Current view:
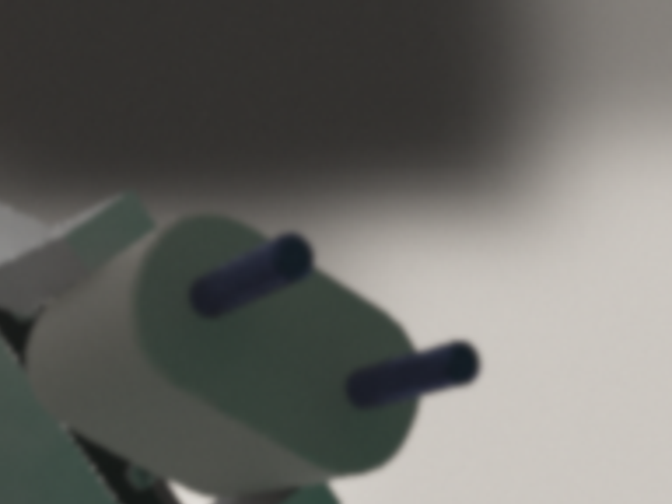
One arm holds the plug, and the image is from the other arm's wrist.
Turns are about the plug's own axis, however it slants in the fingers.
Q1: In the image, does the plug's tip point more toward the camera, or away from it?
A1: toward

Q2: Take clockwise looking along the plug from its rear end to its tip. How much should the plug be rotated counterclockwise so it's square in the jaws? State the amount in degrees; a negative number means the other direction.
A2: 28

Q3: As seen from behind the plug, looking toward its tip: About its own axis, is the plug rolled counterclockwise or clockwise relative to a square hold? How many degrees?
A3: clockwise, 28 degrees

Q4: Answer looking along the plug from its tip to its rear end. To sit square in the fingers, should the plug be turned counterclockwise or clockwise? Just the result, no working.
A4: clockwise

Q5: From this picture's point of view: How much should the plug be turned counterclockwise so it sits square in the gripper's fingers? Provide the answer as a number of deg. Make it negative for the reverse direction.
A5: -28
